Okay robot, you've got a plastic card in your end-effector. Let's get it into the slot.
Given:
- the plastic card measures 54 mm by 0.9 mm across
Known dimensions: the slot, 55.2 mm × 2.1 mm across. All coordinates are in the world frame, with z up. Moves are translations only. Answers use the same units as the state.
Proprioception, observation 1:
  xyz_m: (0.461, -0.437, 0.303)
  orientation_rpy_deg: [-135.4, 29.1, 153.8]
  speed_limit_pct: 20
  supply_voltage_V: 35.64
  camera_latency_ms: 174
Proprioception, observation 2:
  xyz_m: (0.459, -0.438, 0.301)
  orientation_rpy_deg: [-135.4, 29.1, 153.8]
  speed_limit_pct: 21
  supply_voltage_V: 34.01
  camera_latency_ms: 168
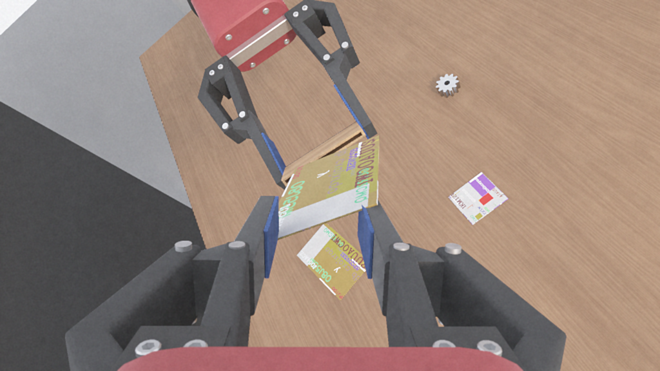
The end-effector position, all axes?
(0.459, -0.438, 0.301)
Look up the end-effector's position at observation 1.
(0.461, -0.437, 0.303)
